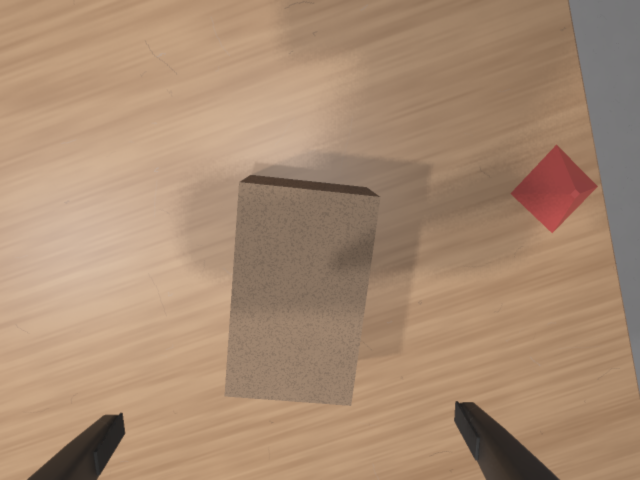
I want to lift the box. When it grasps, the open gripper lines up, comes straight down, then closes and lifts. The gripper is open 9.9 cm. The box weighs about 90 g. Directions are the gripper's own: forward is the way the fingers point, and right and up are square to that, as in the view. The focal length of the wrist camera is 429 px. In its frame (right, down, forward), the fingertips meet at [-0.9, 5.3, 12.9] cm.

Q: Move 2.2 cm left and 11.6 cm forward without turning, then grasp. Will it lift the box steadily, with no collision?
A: No
